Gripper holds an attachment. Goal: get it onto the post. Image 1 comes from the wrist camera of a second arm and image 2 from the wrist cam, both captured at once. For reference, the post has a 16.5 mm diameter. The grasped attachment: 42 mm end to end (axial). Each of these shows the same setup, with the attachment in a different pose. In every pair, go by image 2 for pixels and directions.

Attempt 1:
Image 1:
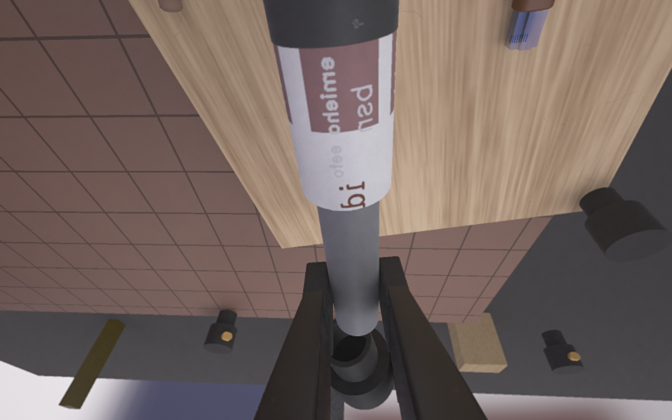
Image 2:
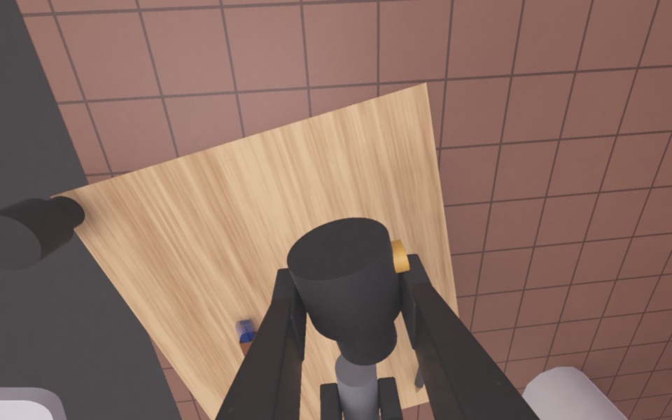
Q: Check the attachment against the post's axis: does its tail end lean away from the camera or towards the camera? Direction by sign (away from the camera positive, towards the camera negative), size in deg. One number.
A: 2.6
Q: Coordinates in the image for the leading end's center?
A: [367, 338]

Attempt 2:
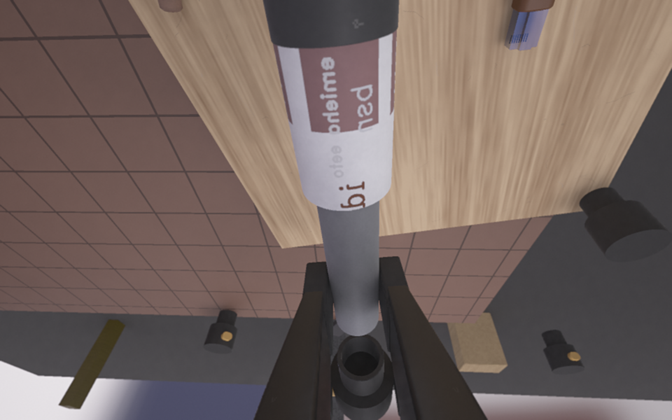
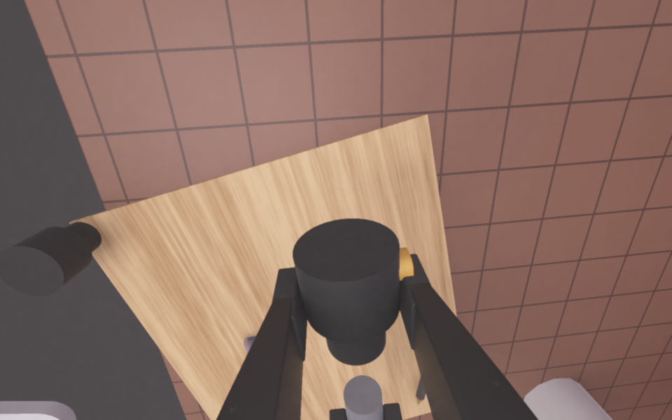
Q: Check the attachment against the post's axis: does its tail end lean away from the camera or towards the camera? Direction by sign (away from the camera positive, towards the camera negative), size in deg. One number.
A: 0.1
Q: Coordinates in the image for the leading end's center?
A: [356, 338]
